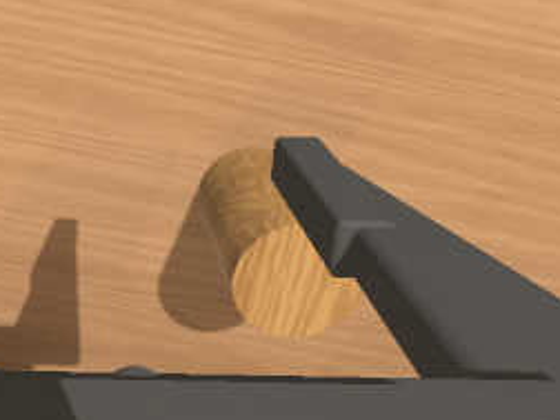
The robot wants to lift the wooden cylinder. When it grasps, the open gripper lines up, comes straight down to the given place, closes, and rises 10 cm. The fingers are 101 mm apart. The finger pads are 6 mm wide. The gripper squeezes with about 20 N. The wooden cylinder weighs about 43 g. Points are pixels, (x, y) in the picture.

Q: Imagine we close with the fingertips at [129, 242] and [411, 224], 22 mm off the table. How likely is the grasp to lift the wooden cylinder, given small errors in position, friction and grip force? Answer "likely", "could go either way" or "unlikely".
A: likely
